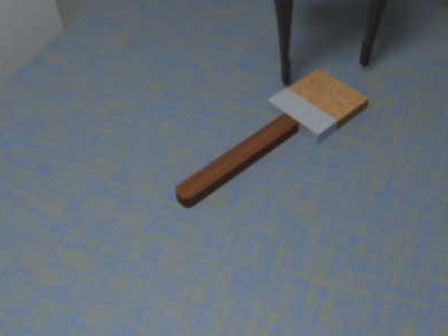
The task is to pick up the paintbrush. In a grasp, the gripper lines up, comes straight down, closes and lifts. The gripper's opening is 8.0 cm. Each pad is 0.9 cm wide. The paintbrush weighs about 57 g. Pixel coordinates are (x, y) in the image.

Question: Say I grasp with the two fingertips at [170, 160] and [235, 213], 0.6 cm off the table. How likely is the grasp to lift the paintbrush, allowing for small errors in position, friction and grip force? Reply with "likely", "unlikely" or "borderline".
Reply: likely
